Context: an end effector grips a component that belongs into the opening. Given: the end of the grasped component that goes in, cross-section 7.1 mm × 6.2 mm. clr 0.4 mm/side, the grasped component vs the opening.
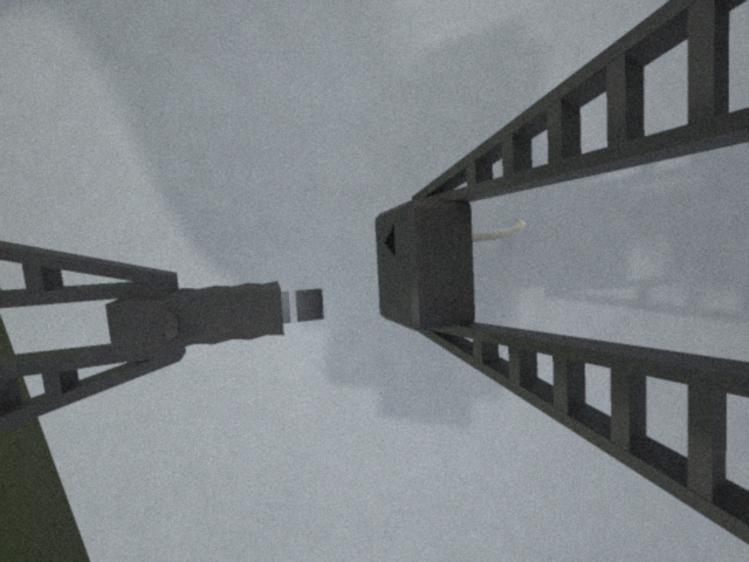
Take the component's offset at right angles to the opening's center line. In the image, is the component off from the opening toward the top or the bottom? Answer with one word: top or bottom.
bottom
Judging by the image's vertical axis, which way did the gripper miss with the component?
Down
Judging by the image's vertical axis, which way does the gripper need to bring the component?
Up
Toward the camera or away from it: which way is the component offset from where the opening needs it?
Toward
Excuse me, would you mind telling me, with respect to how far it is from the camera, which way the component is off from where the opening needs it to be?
Too near the camera
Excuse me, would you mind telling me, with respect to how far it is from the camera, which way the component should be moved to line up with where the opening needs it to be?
Farther from the camera
